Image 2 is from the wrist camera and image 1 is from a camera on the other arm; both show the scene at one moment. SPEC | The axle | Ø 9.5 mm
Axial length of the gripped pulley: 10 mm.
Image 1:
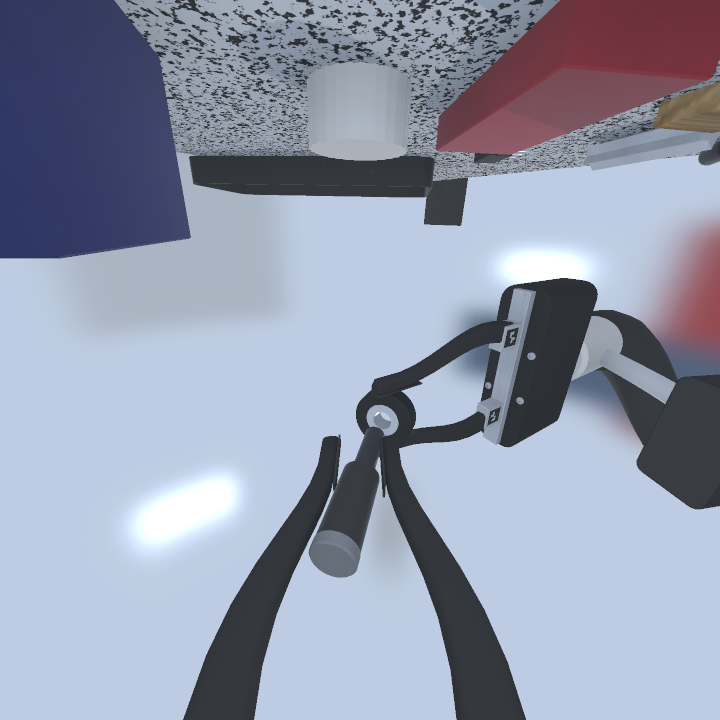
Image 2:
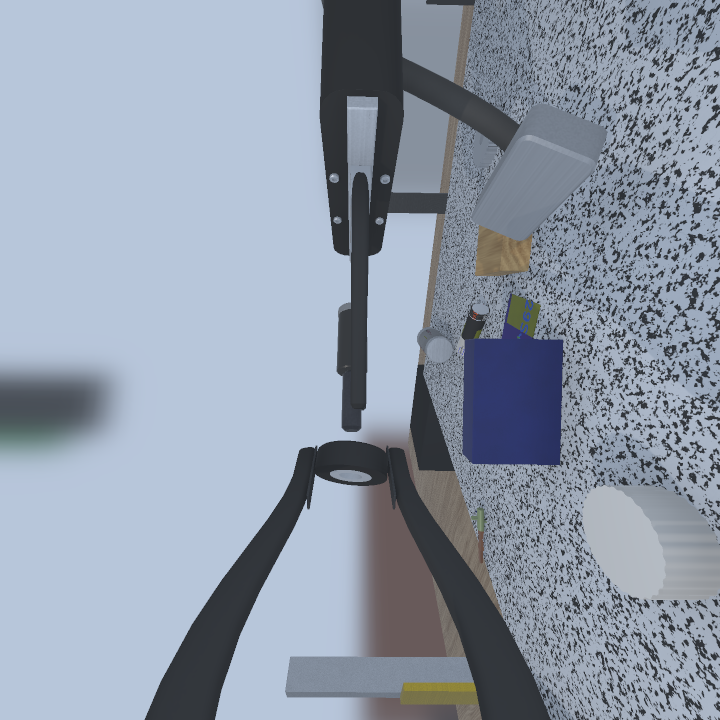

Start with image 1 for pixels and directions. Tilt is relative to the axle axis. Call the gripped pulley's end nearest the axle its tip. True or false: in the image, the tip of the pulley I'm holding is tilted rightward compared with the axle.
False
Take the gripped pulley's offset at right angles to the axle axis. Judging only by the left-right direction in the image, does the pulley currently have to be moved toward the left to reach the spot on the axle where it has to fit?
Yes
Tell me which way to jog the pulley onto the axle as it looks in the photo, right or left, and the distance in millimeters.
Left, 1.1 millimeters
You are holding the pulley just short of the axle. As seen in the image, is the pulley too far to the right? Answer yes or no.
Yes
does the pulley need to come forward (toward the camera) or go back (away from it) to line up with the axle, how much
back, 1.1 mm
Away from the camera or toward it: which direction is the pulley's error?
Toward the camera.
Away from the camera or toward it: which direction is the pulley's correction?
Away from the camera.
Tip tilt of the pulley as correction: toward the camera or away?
As correction, the tip should be tilted 3° away from the camera.
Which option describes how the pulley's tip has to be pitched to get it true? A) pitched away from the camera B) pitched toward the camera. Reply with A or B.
A
